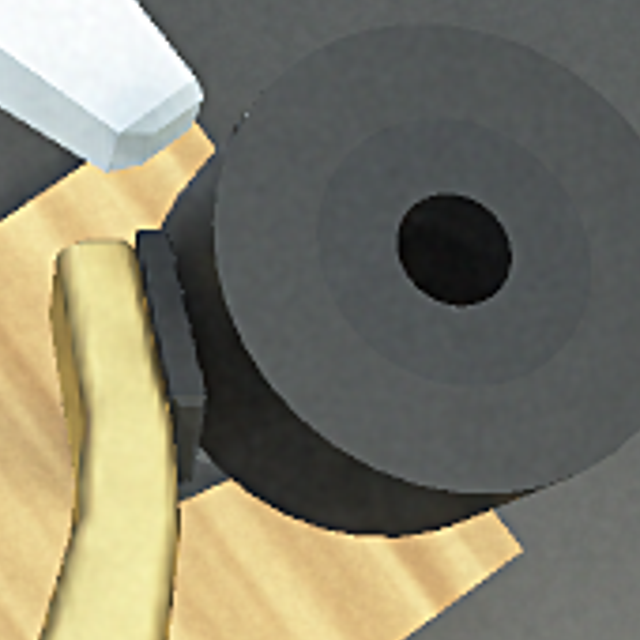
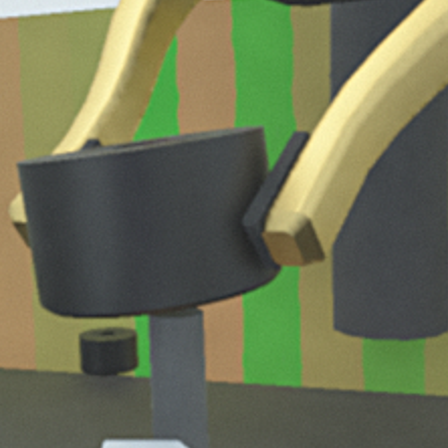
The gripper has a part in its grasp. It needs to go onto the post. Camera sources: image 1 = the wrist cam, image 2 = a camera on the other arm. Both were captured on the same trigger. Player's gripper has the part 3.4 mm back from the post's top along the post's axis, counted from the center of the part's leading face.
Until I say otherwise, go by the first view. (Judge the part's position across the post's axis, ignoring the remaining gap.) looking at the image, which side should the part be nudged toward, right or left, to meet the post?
left

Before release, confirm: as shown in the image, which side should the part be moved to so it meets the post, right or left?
Left

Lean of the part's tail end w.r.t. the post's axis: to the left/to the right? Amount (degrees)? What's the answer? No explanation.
4 degrees right

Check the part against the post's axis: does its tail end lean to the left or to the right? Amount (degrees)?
4 degrees right

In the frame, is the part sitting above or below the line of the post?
Above

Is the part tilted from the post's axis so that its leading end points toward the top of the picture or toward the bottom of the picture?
down

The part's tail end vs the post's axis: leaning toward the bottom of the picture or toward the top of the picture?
up

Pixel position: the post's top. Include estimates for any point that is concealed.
[333, 348]

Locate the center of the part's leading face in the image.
[356, 321]

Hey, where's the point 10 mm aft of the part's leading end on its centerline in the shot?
[404, 286]

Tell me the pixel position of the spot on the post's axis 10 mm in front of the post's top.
[370, 326]

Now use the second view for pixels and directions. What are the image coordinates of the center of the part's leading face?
[162, 287]

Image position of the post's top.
[175, 312]

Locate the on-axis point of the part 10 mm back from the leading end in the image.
[150, 213]

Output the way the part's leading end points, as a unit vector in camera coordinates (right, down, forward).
[0.15, 0.98, 0.10]

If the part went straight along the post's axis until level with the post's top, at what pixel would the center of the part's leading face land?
[163, 313]

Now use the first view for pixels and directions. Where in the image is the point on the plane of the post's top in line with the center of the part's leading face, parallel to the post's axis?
[344, 329]
